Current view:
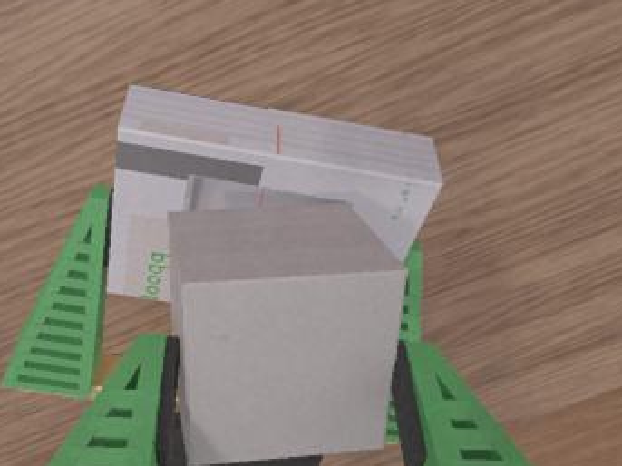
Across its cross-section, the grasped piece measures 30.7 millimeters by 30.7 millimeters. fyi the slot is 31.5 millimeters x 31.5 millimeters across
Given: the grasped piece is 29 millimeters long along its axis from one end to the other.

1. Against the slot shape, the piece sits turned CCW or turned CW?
CCW
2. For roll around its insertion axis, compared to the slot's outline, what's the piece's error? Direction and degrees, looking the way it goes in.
Counterclockwise 9°
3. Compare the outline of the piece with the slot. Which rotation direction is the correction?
Clockwise
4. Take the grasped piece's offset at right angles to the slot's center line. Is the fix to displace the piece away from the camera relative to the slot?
Yes
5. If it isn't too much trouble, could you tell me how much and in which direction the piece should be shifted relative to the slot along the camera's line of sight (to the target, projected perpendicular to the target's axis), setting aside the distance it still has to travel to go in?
15 mm away from the camera
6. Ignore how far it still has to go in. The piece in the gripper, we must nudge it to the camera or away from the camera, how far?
Away from the camera, 15 mm.
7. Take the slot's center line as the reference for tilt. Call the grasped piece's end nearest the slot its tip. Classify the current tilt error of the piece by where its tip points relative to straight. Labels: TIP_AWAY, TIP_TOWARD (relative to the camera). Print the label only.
TIP_AWAY
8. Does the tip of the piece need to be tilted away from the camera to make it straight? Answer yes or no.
no
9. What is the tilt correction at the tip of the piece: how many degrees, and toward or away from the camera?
21° toward the camera
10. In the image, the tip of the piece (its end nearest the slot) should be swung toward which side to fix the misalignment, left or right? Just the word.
right
